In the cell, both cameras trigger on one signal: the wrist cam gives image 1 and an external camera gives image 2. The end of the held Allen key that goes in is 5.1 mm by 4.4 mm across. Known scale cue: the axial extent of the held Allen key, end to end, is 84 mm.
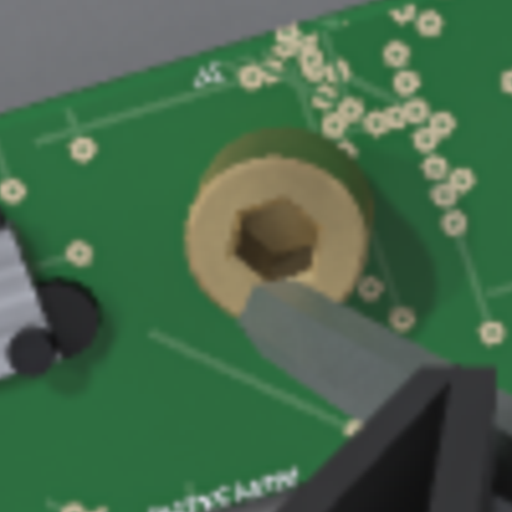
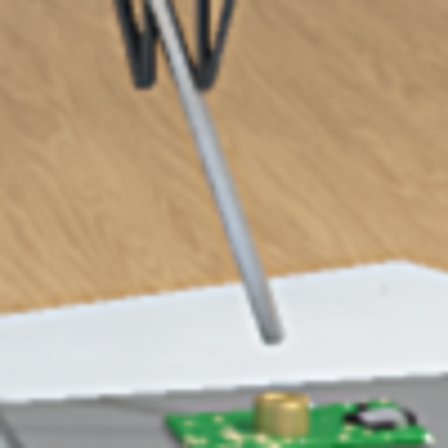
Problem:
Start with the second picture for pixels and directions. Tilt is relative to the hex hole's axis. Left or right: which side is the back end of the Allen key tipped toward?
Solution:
Left

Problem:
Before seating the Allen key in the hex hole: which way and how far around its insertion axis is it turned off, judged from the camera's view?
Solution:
clockwise 13.5°

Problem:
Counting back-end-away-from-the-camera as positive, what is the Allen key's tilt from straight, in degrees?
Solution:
-12.5 degrees

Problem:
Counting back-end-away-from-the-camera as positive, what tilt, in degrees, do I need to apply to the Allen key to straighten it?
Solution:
12.5 degrees

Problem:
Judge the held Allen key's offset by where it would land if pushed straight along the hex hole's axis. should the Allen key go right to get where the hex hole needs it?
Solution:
yes

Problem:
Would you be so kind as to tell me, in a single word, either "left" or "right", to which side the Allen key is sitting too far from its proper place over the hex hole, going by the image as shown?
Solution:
left

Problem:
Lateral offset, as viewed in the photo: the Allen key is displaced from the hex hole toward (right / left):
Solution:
Left
